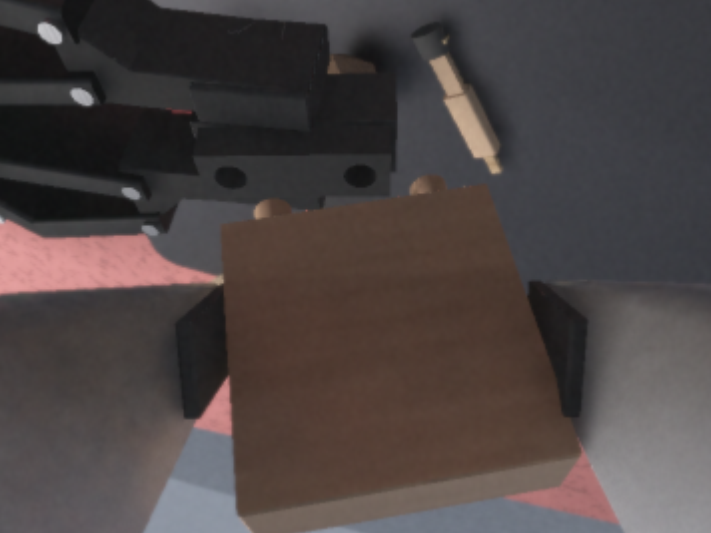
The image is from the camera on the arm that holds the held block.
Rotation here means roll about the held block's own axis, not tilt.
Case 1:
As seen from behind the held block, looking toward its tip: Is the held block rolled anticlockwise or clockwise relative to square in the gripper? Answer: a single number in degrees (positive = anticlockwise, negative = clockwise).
1
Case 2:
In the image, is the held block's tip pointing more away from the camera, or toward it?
Away
